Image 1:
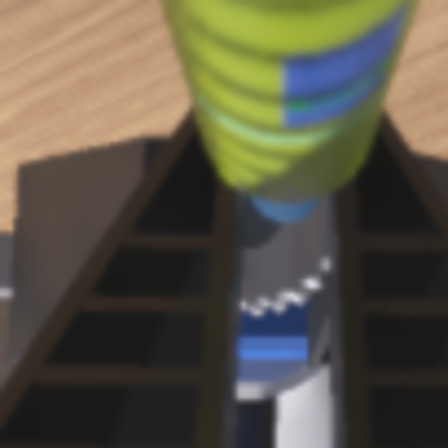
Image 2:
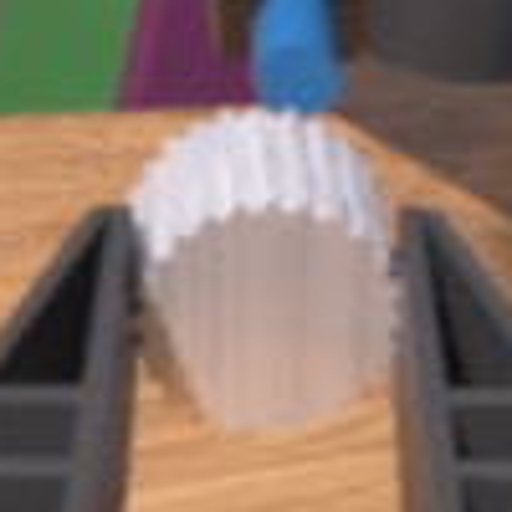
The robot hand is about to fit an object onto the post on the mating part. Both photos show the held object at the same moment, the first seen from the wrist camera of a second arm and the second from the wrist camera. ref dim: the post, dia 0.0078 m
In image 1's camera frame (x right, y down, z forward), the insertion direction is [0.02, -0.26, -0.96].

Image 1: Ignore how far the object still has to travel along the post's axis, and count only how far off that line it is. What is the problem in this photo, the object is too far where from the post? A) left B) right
A
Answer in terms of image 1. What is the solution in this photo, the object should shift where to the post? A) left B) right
B
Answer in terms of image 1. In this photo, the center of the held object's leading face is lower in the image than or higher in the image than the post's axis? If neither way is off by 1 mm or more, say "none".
none
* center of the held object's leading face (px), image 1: [248, 212]
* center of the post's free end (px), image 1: [286, 181]
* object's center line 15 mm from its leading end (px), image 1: [257, 225]
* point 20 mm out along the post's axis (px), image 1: [286, 201]
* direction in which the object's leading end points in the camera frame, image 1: [-0.04, -0.28, -0.96]
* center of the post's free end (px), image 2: [296, 81]
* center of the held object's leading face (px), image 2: [254, 219]
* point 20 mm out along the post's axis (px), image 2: [303, 186]
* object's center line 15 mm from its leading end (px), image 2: [267, 317]
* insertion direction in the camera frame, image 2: [-0.04, -0.39, 0.92]
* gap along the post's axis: 26.5 mm
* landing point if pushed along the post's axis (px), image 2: [250, 76]
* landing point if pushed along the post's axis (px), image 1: [243, 187]
